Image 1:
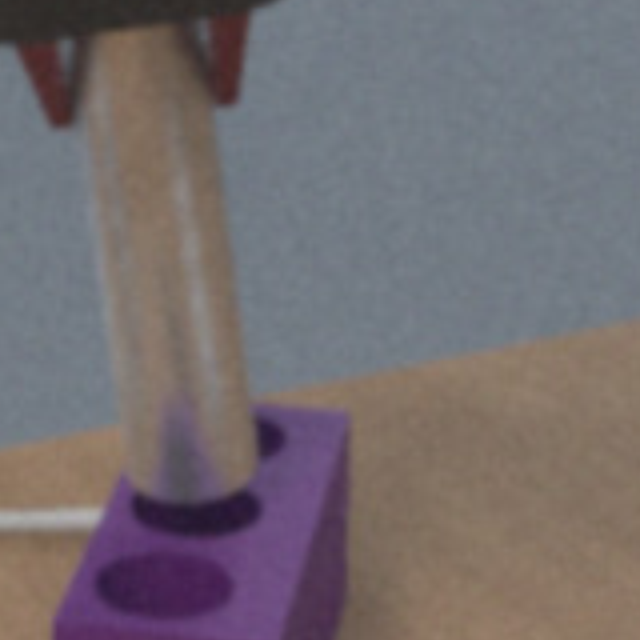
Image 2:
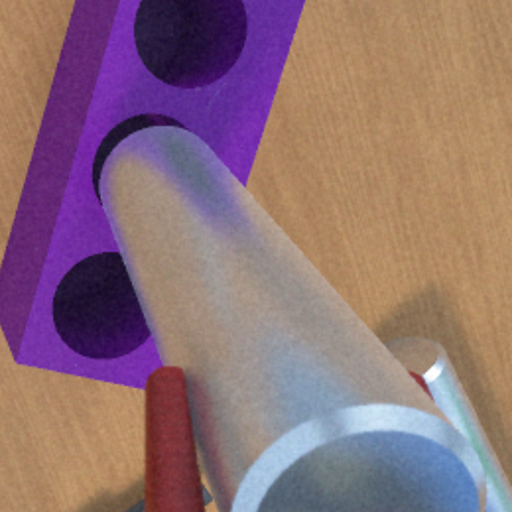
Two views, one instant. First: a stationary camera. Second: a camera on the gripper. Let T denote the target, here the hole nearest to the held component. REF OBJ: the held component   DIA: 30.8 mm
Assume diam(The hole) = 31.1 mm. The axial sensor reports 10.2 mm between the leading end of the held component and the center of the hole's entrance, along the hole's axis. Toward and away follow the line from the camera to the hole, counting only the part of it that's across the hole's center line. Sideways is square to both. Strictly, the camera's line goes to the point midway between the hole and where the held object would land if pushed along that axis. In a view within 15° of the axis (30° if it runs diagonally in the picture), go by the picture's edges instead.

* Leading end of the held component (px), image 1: (193, 470)
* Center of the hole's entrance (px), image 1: (195, 507)
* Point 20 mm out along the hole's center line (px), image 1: (195, 431)
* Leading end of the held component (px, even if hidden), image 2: (157, 181)
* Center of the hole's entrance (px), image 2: (148, 171)
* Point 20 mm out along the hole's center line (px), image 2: (173, 184)
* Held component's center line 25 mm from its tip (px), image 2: (178, 216)
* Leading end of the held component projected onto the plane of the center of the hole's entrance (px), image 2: (145, 174)
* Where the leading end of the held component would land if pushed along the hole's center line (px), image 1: (193, 509)
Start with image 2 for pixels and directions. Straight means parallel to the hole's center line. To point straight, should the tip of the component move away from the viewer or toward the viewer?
toward
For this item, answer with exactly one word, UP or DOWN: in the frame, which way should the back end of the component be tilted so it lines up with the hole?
UP
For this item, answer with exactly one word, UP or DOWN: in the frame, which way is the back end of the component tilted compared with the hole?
DOWN
